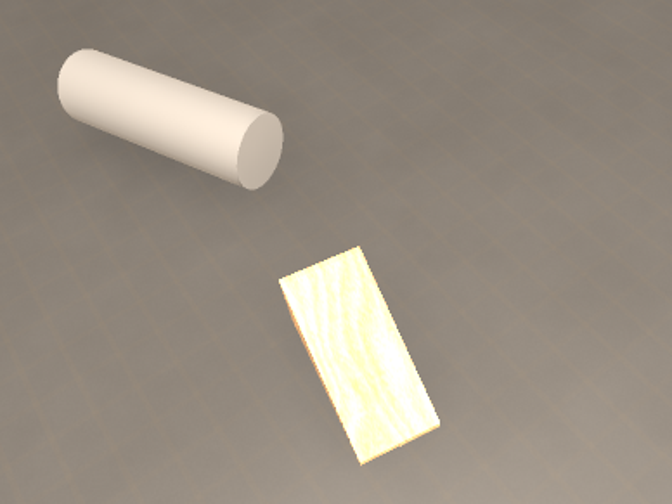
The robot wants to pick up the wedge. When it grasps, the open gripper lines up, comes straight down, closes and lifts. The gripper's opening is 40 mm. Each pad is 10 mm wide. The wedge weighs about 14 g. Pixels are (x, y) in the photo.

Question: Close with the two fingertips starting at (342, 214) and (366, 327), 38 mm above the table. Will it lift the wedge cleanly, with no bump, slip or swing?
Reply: No
